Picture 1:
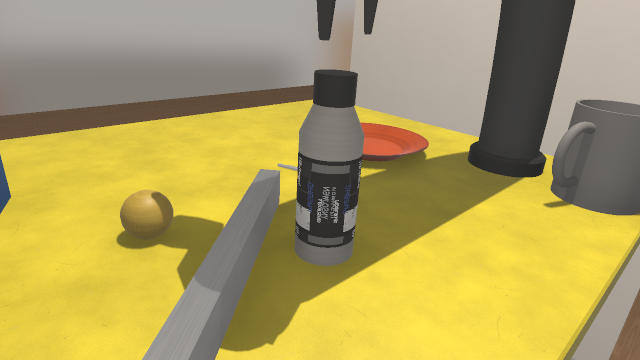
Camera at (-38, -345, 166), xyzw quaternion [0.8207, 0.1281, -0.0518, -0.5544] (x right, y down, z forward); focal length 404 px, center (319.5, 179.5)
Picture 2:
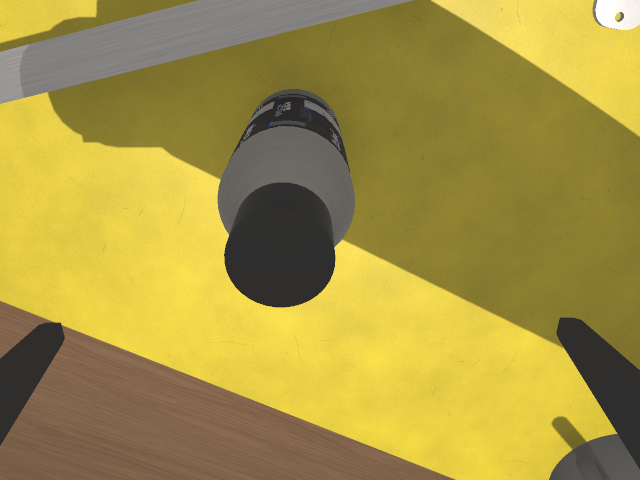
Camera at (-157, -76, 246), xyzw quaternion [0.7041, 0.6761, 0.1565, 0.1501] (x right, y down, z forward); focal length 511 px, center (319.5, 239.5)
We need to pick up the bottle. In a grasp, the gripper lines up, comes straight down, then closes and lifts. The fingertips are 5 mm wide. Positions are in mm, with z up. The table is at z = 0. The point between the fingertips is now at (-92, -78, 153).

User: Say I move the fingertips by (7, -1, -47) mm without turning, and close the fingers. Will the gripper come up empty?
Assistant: Yes.

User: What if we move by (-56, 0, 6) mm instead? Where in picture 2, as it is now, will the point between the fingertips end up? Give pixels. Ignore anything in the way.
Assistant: (297, 61)

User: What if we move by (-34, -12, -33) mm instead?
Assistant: (258, 139)
